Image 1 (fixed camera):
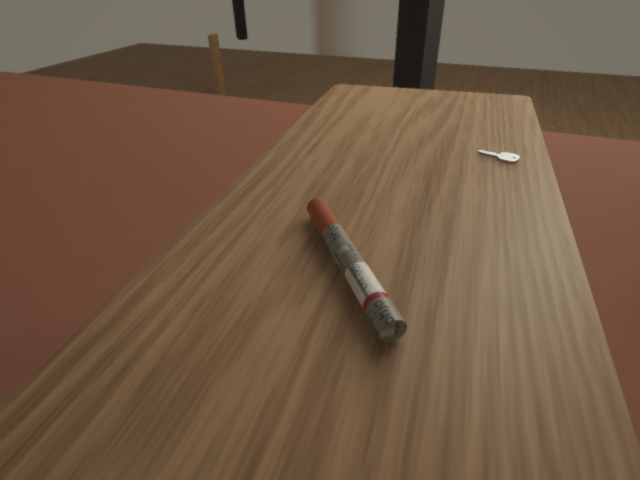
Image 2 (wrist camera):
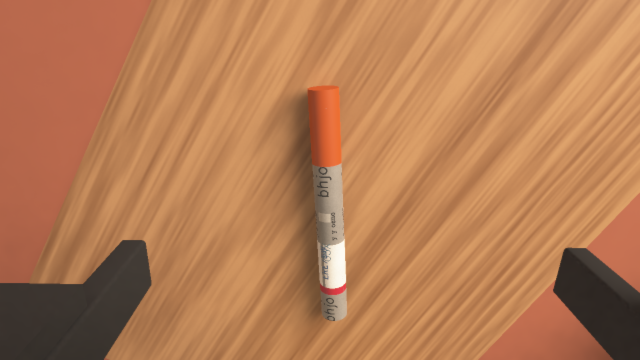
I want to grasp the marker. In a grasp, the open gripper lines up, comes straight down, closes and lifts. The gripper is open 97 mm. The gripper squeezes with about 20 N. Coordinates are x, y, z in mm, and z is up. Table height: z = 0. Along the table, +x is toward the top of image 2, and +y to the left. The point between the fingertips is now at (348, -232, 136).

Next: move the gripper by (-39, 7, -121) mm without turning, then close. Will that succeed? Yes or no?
No

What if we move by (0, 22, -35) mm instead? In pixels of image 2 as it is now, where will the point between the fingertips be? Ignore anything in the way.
(276, 205)

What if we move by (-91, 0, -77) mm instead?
(335, 338)

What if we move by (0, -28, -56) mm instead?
(418, 181)

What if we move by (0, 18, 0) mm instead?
(280, 266)

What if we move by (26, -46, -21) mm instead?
(526, 136)

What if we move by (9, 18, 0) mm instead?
(278, 233)

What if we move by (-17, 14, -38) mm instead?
(302, 248)
